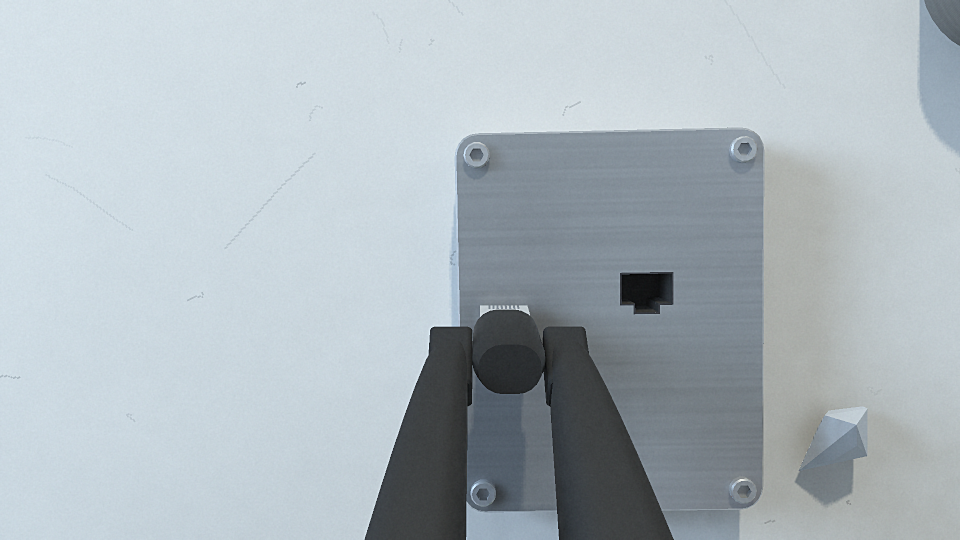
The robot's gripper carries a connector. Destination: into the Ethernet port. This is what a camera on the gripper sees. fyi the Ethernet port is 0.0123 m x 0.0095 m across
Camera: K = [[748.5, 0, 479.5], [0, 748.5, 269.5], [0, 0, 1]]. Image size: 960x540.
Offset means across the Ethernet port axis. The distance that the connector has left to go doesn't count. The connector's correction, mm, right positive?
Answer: 35.3 mm
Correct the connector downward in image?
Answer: No
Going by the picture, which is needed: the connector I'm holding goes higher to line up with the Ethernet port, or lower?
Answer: higher
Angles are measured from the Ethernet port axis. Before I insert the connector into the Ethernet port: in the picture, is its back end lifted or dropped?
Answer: Dropped
